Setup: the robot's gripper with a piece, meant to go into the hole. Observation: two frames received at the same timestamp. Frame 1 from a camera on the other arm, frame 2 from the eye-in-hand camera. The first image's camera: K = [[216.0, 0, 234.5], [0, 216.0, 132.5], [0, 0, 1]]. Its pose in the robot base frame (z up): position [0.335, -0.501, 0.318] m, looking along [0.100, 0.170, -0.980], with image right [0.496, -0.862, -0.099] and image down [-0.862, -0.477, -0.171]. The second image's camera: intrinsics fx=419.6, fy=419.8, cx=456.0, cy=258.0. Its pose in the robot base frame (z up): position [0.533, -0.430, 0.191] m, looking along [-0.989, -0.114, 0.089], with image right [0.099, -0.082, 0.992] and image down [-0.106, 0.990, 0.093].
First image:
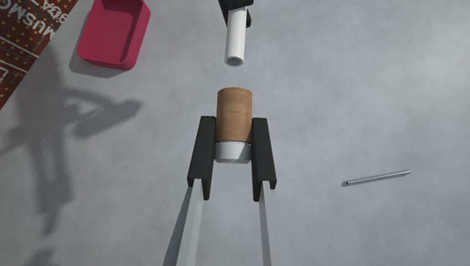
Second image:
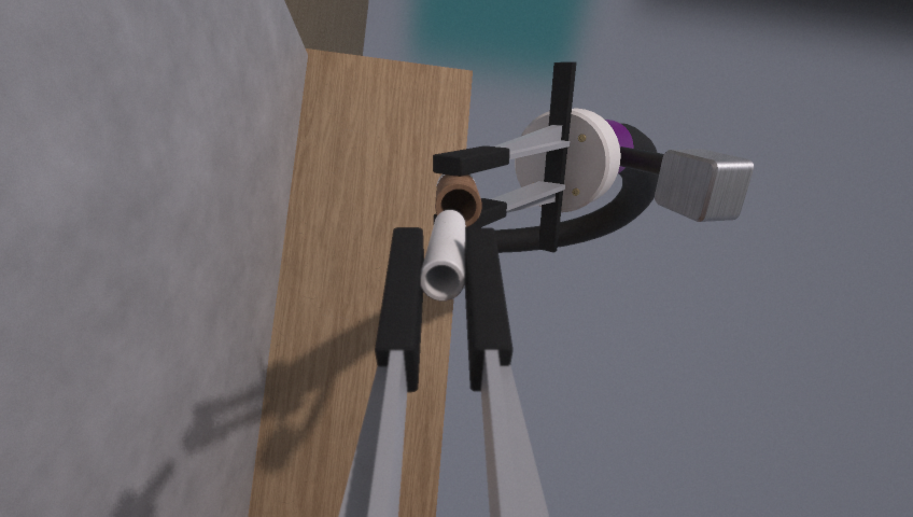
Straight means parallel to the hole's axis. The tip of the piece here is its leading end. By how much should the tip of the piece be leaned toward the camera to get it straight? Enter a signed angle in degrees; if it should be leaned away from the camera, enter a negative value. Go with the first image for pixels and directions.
-3°
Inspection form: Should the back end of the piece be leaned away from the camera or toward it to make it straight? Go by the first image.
The back end should be leaned 3° toward the camera.
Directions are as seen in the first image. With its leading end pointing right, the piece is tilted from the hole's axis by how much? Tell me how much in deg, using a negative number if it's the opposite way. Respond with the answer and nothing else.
-2
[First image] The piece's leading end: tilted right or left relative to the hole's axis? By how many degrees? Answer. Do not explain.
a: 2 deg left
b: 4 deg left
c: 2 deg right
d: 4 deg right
a
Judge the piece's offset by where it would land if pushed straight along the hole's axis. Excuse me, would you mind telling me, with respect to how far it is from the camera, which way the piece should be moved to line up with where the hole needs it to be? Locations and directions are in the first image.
Nearer the camera
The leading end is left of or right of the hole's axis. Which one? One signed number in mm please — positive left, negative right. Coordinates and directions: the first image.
+1
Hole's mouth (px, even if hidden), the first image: (234, 93)
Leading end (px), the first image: (233, 61)
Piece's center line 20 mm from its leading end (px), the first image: (236, 32)
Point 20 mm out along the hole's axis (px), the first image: (236, 60)
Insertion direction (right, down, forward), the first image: [-0.04, 0.98, -0.19]
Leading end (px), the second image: (449, 225)
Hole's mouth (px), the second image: (458, 206)
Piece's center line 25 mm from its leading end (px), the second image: (446, 246)
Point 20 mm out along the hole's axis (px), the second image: (460, 220)
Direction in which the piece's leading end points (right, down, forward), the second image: [0.02, -0.34, 0.94]
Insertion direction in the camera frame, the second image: [-0.03, -0.37, 0.93]
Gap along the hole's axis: 21 mm
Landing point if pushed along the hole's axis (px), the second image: (449, 209)
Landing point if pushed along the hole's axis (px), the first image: (232, 96)
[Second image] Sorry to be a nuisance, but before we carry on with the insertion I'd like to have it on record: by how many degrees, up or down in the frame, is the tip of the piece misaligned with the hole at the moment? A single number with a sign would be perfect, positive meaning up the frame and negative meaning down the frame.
-2°
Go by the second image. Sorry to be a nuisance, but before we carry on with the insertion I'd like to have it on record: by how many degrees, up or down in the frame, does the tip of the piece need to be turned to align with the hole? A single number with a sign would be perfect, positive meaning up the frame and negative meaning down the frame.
+2°
